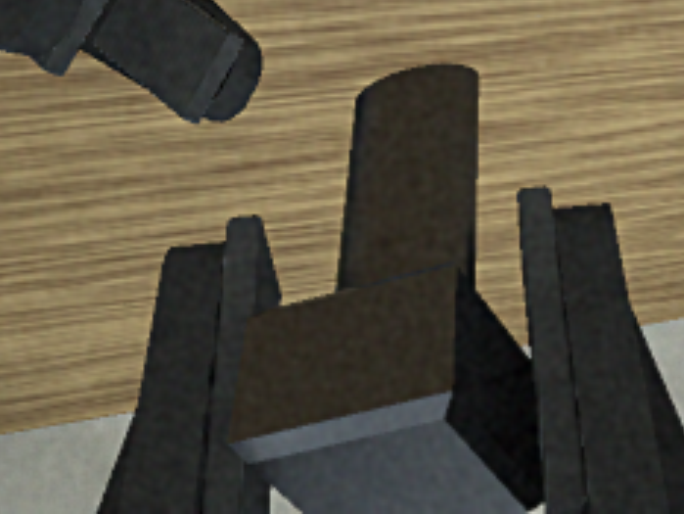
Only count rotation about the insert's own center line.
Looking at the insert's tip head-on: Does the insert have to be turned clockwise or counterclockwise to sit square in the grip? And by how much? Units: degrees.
Counterclockwise, 20°
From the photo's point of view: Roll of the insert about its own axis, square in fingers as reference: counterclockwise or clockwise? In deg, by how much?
Counterclockwise, 20°
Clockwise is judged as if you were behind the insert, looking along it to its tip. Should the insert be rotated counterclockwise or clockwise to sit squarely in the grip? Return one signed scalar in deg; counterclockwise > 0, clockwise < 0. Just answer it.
-20
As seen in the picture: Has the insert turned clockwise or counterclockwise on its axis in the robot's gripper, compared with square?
Counterclockwise
